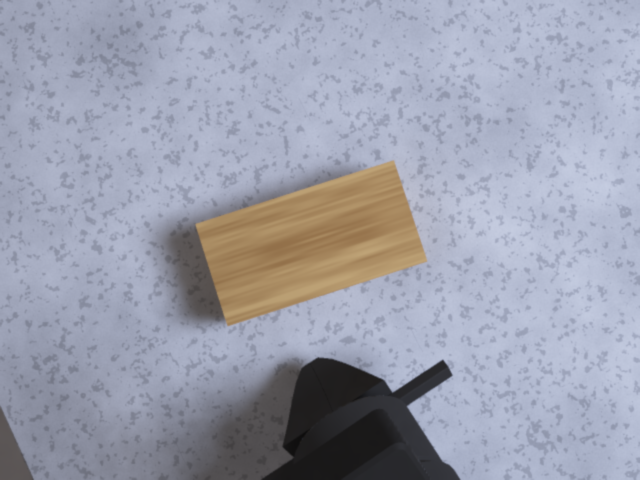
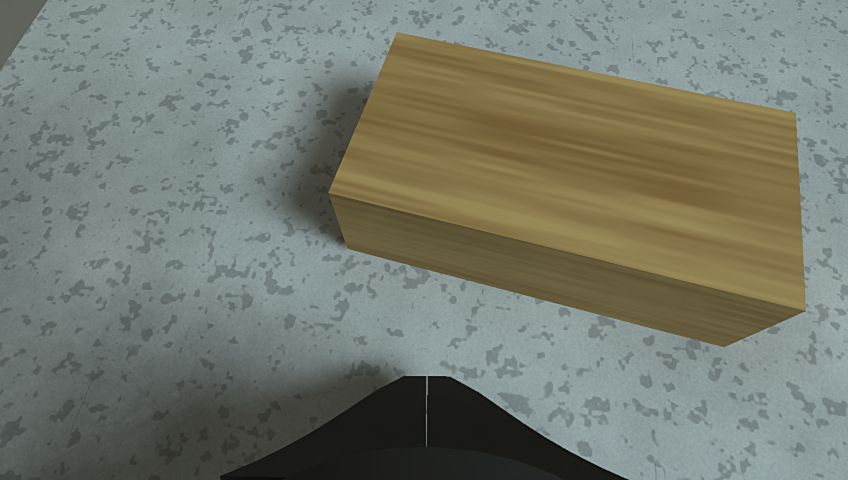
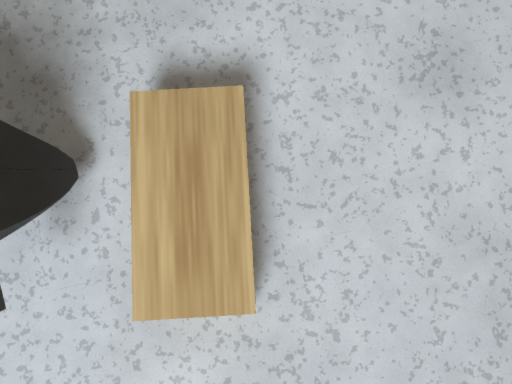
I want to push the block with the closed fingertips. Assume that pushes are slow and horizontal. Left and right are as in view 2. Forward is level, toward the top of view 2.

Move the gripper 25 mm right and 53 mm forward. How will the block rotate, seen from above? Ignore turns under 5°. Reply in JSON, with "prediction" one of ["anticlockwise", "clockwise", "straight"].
{"prediction": "clockwise"}

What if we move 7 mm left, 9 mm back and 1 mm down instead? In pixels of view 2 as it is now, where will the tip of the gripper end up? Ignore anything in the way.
(396, 425)

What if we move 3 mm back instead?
(426, 399)

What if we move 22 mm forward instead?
(426, 300)

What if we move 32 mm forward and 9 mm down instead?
(426, 278)

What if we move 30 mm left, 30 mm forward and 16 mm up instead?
(304, 247)
